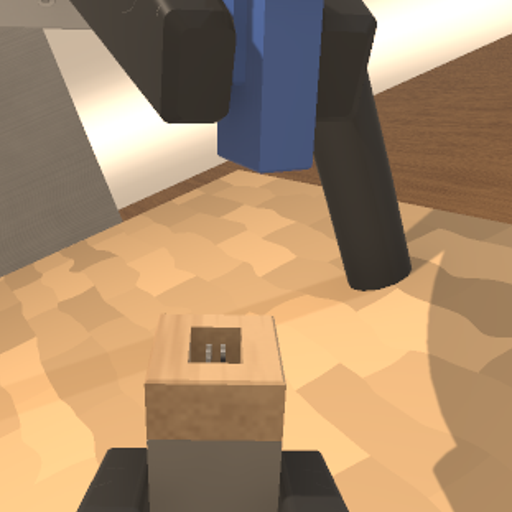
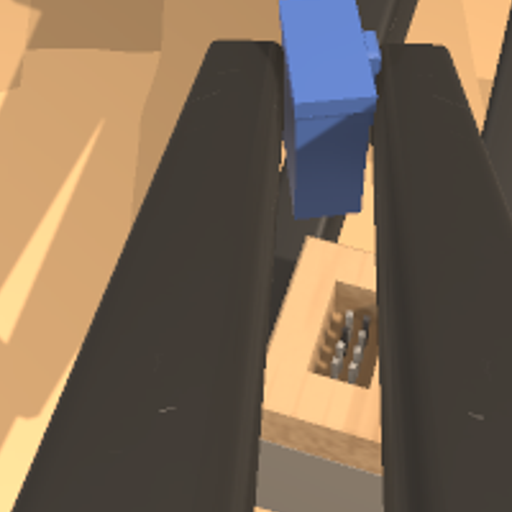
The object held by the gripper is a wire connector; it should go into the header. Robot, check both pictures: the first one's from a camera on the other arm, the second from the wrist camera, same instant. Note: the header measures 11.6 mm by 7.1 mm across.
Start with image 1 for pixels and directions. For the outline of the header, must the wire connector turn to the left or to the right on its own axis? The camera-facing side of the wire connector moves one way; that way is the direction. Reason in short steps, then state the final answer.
Across its leading end, its midline runs from [236, 165] to [287, 160]
Matched to the header, that would run from [234, 162] to [290, 163]
So it's rolled about 24° to the right
Final answer: Left
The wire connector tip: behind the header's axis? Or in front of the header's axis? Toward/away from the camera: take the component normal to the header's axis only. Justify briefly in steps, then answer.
Image 1: leading end at [262, 162], header at [215, 344]
Image 2: leading end at [320, 171], header at [351, 332]
Let g be the gap along the axis, d the offset away from image 1's camera, and s the offset to the right in image 1
s ≈ 5.2 mm
In image 1 it looks 20.8 mm out along the axis: 0.91 g + 0.42 d - 0.01 s = 20.8
In image 2 it looks 15.0 mm out along the axis: 0.47 g - 0.86 d + 0.2 s = 15.0
Solving: g = 24.3 mm, d = -3.0 mm
Final answer: In front
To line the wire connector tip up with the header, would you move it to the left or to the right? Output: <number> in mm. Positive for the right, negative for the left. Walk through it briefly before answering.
Leading end at [262, 162], header at [215, 344]
Gap along the axis ≈ 24.3 mm
Pushed straight in, it lands at [254, 354]
Its miss has a component of 38.7 px to the right
Scale that way ≈ 7.49 px/mm
Offset = 38.7 / 7.49 = 5.2 mm
Final answer: -5.2
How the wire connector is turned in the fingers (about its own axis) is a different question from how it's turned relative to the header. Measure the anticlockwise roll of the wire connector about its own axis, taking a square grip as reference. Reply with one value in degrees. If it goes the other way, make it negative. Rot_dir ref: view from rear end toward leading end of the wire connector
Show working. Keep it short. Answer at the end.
Across its leading end, its midline runs from [236, 165] to [287, 160]
Square in the fingers, that would run from [235, 164] to [289, 161]
So it's rolled about 9° anticlockwise
Final answer: 9
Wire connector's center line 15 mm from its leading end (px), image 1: [267, 13]
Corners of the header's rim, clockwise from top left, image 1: [191, 326], [241, 327], [243, 363], [187, 362]
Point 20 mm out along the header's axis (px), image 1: [217, 194]
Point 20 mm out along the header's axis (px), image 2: [359, 233]
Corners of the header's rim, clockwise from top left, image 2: [335, 280], [394, 296], [369, 389], [306, 371]
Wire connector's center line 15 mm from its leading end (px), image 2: [324, 72]
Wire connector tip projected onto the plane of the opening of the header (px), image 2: [316, 296]
